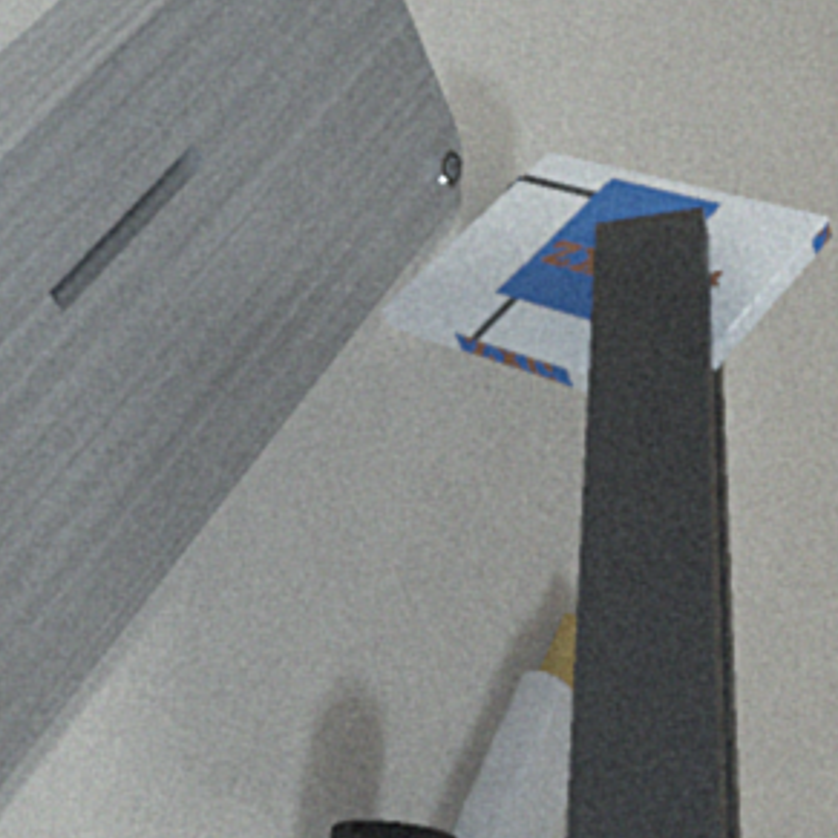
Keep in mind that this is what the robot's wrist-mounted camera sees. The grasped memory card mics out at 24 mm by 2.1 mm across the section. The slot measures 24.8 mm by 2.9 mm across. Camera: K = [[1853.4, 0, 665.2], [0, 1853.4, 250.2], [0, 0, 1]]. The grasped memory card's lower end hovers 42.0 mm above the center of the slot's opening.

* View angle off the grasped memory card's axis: 48°
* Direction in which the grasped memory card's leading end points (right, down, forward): [-0.78, -0.21, 0.59]
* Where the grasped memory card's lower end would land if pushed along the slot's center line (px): [133, 215]
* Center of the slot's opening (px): [131, 224]
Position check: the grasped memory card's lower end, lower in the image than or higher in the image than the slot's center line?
Higher
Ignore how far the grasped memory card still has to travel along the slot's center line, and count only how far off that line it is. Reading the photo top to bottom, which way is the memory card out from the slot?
Toward the top
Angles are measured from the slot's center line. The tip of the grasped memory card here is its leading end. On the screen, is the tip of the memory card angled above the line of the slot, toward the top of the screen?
Yes
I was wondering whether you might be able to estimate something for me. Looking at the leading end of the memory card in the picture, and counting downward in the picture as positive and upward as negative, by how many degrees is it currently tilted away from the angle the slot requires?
-9°
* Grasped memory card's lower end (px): [470, 235]
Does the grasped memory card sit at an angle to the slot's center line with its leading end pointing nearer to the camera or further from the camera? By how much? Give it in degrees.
8° further
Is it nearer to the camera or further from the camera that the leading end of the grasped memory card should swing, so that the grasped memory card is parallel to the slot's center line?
Nearer
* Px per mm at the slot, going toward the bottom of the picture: 9.8
